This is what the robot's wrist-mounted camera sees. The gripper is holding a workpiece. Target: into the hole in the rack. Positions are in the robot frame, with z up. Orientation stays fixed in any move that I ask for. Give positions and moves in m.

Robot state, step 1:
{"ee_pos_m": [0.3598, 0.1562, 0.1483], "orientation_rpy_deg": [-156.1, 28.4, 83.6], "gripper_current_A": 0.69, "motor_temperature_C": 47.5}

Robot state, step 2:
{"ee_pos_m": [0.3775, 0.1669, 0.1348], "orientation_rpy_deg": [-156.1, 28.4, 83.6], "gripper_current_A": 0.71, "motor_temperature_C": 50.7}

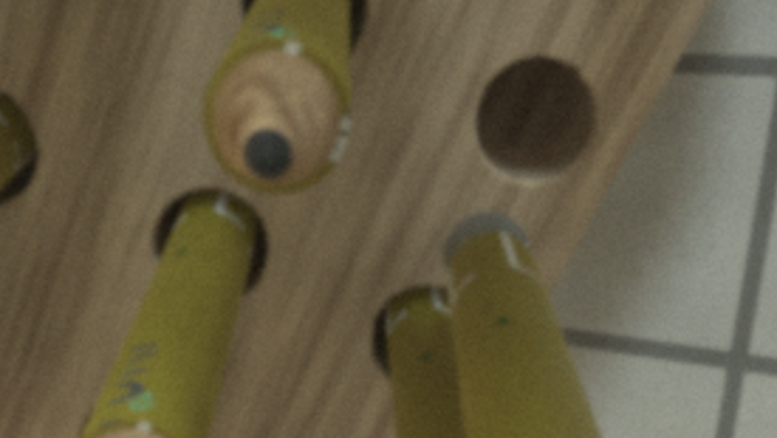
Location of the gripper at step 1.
[0.3598, 0.1562, 0.1483]
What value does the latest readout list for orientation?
[-156.1, 28.4, 83.6]
